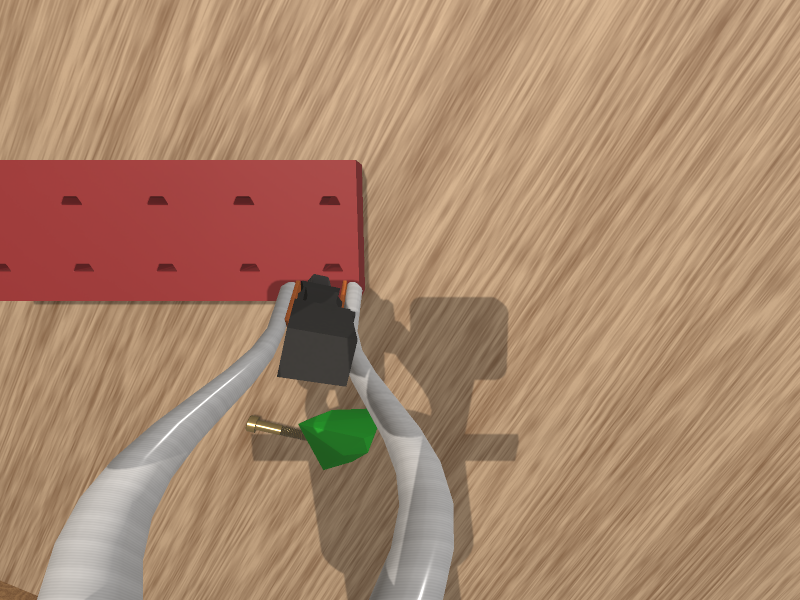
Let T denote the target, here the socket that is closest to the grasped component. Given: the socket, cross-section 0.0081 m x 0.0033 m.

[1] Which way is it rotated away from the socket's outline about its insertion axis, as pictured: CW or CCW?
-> CW
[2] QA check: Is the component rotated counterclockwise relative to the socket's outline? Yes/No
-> No
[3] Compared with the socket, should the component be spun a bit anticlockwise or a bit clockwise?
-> anticlockwise
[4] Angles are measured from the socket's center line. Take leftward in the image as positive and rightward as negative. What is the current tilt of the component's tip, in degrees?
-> 11.7°
